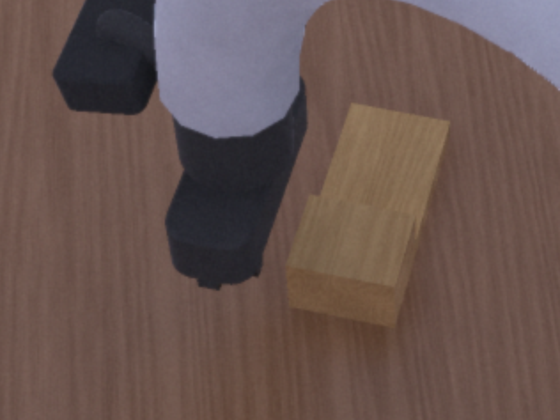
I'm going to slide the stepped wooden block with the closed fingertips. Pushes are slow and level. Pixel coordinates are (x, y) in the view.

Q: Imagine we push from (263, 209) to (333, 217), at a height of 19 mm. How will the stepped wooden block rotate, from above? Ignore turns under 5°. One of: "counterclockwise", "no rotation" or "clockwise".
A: no rotation
